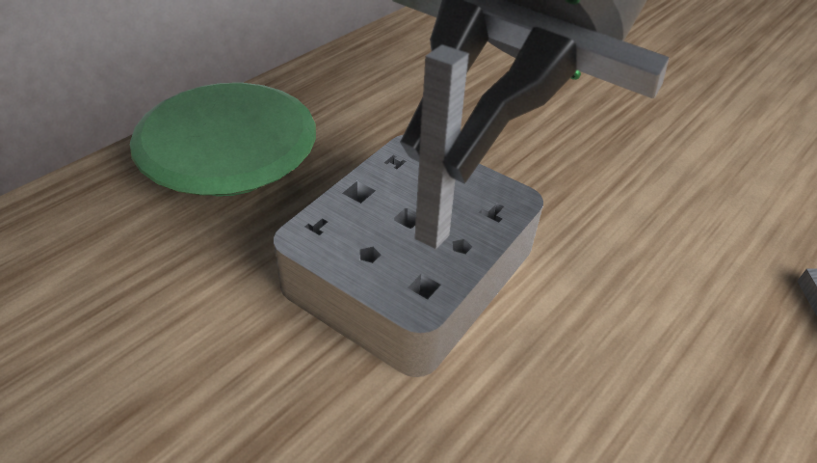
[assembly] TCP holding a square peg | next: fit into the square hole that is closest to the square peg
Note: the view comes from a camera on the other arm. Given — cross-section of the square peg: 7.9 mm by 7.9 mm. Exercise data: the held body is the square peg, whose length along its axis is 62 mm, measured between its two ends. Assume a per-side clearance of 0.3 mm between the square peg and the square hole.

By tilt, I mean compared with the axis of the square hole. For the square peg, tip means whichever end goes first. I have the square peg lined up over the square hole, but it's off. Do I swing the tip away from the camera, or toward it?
Away from the camera.

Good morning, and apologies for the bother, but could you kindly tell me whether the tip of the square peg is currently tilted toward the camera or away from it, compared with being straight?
Toward

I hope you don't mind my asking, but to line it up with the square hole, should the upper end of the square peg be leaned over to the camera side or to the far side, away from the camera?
Camera side

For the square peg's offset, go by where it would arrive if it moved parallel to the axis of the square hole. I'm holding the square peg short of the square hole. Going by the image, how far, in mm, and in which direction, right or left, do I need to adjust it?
1 mm, left

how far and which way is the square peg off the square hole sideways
1 mm right
